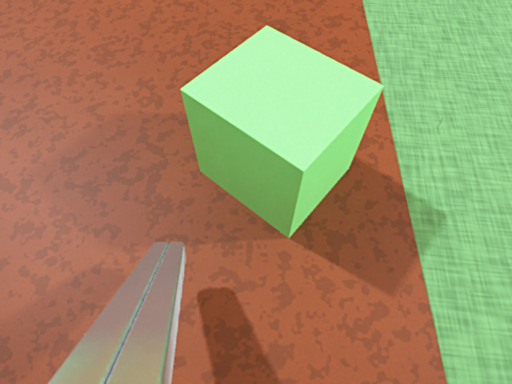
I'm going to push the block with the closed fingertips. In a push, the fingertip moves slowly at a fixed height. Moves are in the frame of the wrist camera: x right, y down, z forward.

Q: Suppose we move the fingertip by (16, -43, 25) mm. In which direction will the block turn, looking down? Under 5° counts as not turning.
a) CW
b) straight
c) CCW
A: a
